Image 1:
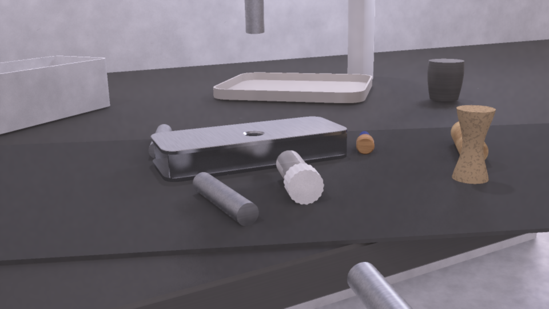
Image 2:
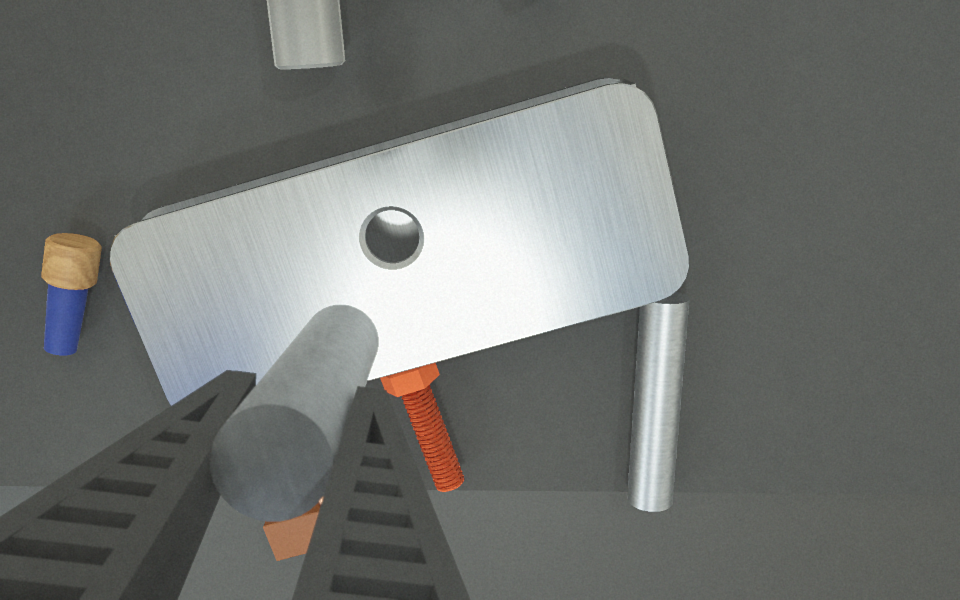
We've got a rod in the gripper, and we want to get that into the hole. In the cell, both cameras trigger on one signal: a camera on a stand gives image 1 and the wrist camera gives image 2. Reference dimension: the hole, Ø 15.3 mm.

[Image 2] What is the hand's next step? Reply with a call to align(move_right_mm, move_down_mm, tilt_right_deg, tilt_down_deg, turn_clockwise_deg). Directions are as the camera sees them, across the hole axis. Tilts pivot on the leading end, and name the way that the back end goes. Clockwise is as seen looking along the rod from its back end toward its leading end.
align(3.2, -0.9, -1, 8, 0)
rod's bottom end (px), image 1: (255, 32)
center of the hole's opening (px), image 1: (253, 133)
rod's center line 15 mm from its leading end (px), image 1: (254, 12)
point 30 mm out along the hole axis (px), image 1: (252, 97)
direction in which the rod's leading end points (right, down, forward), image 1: [0.02, 0.92, 0.40]
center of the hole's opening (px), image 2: (391, 238)
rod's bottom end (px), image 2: (341, 341)
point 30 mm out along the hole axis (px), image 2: (381, 266)
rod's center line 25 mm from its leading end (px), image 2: (323, 372)
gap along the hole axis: 81 mm
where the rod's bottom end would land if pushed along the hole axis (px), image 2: (380, 241)
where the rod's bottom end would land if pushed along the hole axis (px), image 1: (257, 133)
